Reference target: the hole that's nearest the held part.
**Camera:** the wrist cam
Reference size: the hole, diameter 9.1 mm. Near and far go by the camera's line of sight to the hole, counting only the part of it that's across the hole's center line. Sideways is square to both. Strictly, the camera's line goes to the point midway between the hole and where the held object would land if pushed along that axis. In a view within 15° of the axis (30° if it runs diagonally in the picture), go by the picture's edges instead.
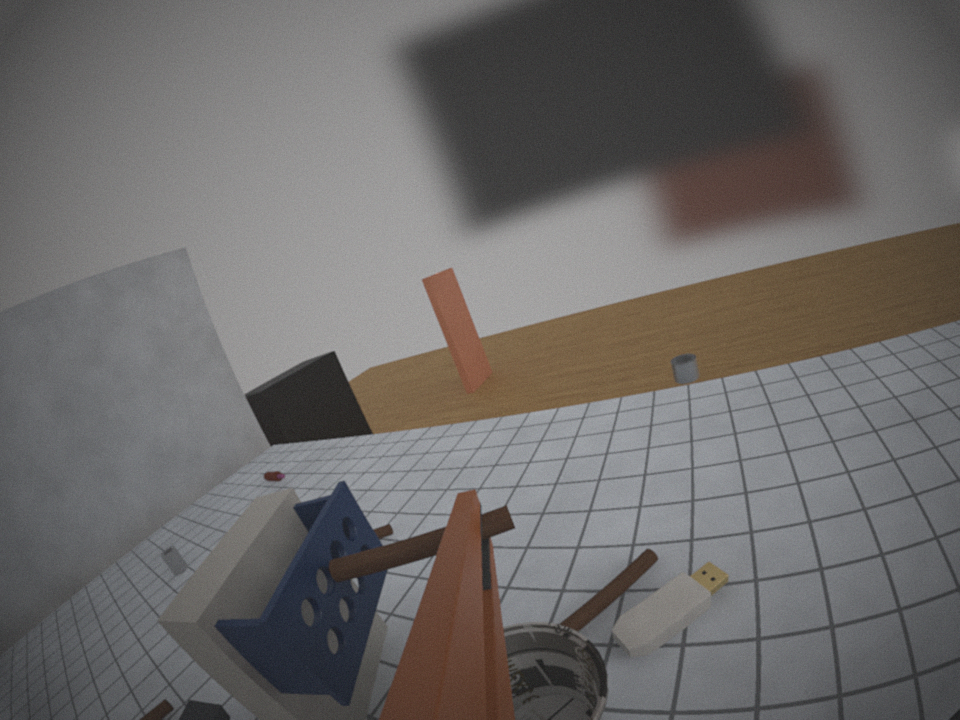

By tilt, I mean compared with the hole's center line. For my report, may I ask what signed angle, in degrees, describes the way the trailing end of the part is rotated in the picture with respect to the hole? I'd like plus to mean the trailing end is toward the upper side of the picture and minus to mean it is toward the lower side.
+4°
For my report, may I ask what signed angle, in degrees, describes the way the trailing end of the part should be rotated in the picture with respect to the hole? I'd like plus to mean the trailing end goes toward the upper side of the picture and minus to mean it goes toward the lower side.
-4°
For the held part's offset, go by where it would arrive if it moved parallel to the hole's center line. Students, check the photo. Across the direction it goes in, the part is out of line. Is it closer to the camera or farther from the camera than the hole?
Farther
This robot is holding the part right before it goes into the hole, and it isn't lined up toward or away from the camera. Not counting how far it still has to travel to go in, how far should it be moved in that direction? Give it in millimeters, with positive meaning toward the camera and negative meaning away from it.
+3 mm
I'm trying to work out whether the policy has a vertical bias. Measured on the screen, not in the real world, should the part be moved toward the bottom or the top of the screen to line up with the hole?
Bottom
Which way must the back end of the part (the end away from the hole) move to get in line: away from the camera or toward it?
Toward it
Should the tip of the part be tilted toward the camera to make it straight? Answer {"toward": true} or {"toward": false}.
{"toward": false}
